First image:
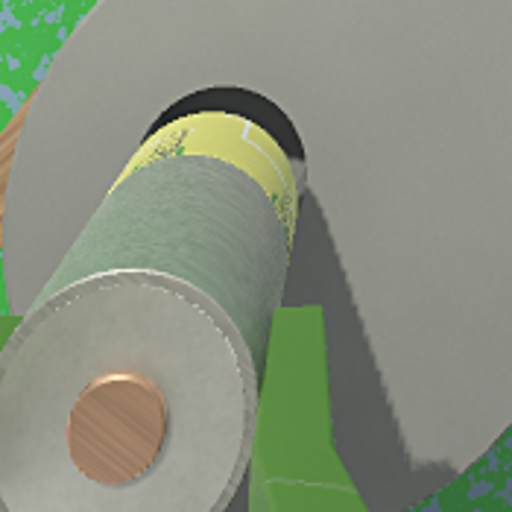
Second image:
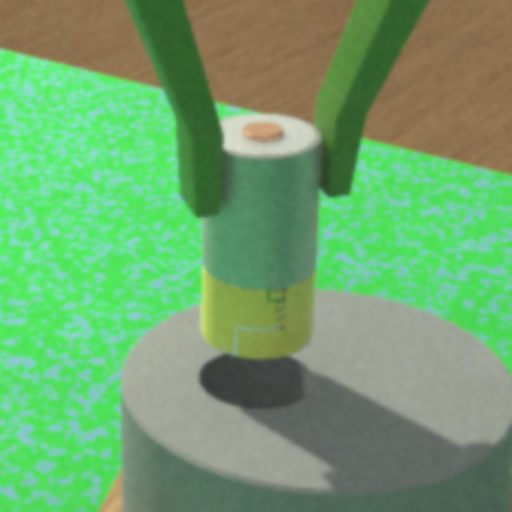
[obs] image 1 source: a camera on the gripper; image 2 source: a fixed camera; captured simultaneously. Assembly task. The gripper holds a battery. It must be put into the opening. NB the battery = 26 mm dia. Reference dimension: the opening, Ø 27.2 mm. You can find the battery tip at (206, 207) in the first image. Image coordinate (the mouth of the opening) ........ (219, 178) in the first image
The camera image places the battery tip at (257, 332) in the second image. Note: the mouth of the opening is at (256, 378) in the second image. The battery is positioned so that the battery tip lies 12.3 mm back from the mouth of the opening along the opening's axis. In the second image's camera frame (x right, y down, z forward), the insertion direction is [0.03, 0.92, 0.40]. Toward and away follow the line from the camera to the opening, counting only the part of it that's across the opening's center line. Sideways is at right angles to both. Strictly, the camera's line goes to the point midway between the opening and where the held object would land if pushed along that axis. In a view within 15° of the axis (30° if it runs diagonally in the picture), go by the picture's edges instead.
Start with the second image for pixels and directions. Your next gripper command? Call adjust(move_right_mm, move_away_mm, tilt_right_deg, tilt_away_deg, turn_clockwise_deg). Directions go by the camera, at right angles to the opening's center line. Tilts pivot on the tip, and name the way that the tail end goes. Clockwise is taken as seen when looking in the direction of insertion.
adjust(0.1, -0.3, 0, 0, 0)
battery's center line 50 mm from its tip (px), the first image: (119, 422)
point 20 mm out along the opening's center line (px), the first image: (197, 233)
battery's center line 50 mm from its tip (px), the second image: (262, 134)
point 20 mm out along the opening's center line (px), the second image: (258, 303)
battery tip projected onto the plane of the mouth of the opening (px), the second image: (255, 377)
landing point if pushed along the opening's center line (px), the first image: (219, 175)
